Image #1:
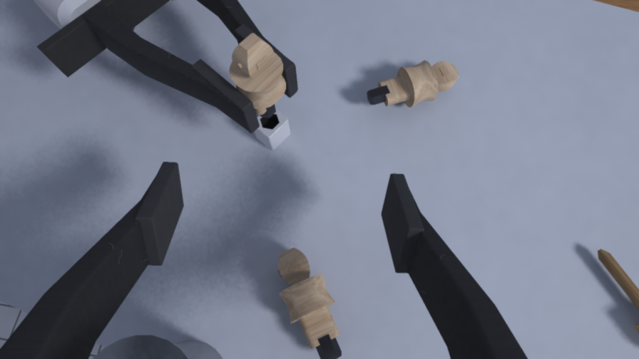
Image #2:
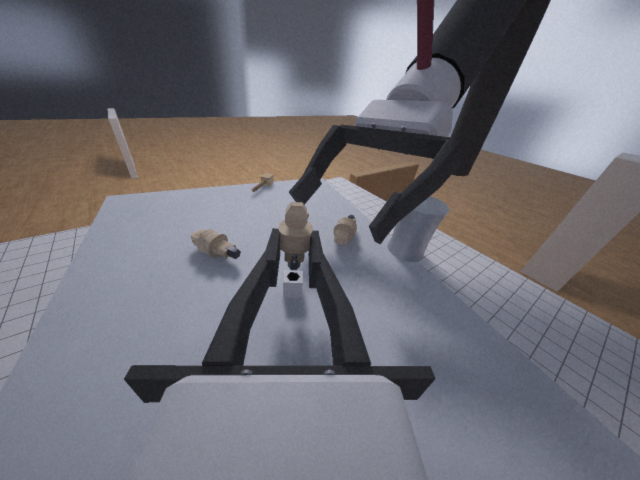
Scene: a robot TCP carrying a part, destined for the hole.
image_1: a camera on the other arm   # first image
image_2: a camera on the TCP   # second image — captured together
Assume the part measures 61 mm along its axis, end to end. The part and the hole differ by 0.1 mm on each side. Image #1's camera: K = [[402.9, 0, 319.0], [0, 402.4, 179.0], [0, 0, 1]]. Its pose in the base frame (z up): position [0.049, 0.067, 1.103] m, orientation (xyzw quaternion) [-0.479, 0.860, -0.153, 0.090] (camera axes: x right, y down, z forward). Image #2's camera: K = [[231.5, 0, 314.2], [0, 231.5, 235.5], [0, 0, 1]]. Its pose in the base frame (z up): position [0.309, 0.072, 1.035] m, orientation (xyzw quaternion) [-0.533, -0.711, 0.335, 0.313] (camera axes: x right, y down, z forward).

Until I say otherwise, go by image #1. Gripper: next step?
It's lined up and straight, so slide it straight in.
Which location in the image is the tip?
[267, 111]
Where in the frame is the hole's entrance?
[269, 120]
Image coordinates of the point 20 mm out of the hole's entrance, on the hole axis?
[265, 103]
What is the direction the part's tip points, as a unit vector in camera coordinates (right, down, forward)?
[0.01, 0.35, 0.94]
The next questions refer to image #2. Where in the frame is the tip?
[293, 267]
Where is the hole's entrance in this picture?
[293, 276]
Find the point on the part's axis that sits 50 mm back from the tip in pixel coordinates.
[296, 217]
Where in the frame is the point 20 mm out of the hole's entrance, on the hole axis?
[294, 259]
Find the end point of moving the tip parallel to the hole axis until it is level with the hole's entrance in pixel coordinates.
[293, 276]
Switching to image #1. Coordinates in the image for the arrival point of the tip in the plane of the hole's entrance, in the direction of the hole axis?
[269, 120]
